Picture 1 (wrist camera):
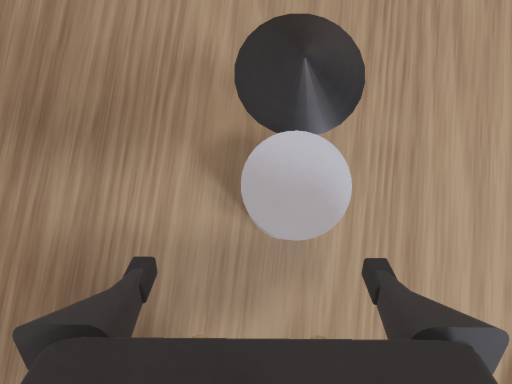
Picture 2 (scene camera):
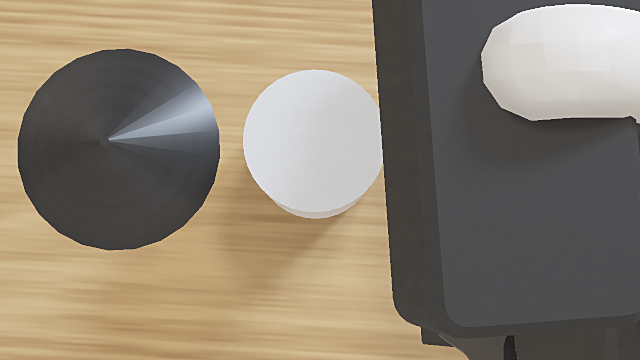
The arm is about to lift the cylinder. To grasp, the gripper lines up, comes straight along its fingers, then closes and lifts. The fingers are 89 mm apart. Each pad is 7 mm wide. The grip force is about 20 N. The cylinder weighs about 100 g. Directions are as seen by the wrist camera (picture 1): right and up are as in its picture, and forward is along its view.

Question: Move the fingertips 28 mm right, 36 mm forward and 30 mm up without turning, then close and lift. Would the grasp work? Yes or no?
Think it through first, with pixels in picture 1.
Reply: Open fingertips: (227, 195) and (393, 196)
Their height above the table: 26 mm
Way in: clear.
The fingers overlap it by 41 mm from their tips.
Width at the pads: 48 mm
Once gripped, the pads press on it head-on.
Weight: about 100 g
Center of mass: (290, 193)
The pads can hold that.
Answer: Yes

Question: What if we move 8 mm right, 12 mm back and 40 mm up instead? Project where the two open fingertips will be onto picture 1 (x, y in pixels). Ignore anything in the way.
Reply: (168, 172) and (393, 173)

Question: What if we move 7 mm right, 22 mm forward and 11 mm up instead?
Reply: (184, 234) and (363, 235)
